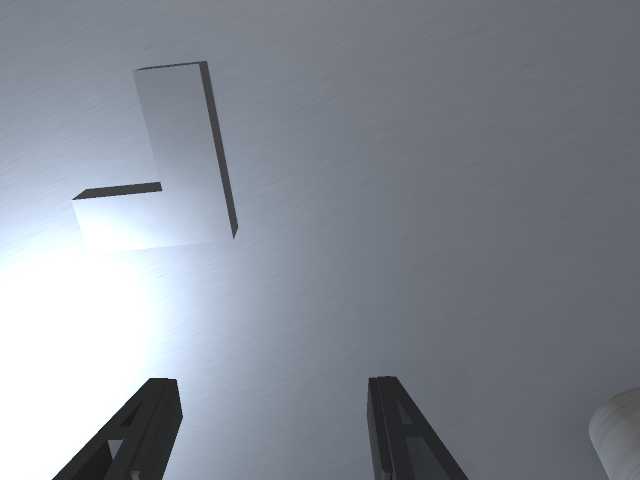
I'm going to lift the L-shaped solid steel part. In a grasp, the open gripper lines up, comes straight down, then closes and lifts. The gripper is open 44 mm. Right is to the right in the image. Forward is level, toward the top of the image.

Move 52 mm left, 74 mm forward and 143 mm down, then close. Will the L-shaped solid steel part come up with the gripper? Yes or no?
No

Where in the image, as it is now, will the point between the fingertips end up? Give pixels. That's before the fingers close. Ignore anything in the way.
[176, 36]

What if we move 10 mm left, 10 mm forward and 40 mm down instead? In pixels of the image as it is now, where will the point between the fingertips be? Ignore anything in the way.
[251, 276]

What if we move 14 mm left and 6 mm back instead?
[214, 414]

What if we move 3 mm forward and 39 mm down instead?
[283, 296]

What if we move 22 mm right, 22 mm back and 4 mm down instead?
[361, 449]
